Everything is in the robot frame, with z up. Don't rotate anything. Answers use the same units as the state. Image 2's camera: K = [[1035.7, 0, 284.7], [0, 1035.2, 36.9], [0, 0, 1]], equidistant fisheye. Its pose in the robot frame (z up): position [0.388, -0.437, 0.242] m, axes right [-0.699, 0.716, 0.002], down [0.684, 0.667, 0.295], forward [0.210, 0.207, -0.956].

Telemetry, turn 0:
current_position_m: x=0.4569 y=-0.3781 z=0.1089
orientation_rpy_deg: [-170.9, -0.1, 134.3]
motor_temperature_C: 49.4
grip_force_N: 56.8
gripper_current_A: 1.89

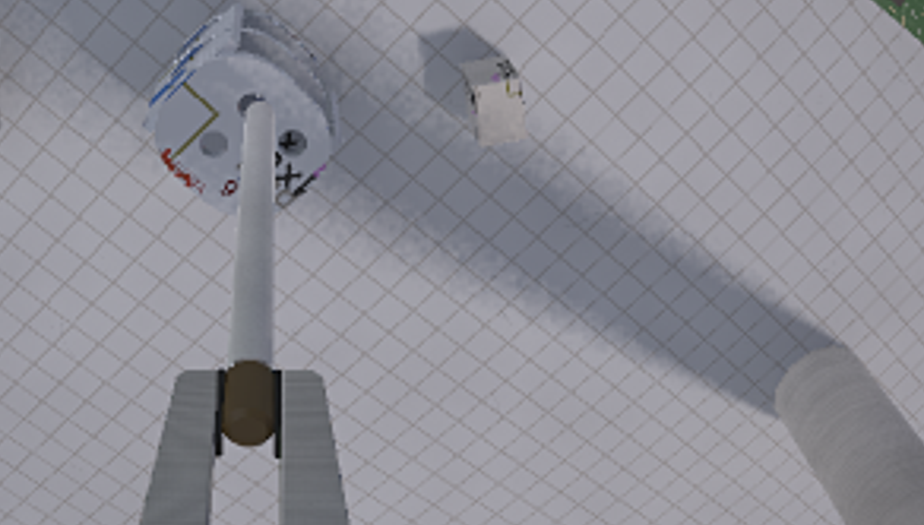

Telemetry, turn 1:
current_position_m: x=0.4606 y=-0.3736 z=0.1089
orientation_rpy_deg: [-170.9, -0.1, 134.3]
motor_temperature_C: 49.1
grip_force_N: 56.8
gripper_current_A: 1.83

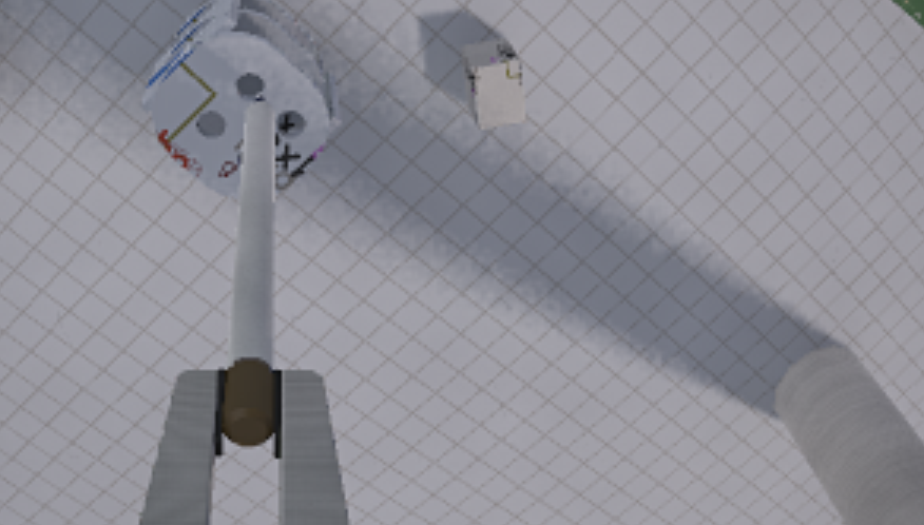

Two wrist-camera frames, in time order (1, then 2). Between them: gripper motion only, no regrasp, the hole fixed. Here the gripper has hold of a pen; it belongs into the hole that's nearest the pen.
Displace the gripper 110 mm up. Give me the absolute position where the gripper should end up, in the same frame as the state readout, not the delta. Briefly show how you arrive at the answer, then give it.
Now at x=0.4606 y=-0.3736 z=0.1089
Move by x=0.0000 y=0.0000 z=0.1100
x: 0.4606 + 0.0000 = 0.4606
y: -0.3736 + 0.0000 = -0.3736
z: 0.1089 + 0.1100 = 0.2189
Final answer: x=0.4606 y=-0.3736 z=0.2189

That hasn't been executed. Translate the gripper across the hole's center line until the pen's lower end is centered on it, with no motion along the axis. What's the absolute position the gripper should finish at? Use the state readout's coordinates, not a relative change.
x=0.4616 y=-0.3767 z=0.1089

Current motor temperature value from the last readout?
49.1 C

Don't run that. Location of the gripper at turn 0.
x=0.4569 y=-0.3781 z=0.1089

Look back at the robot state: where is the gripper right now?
x=0.4606 y=-0.3736 z=0.1089
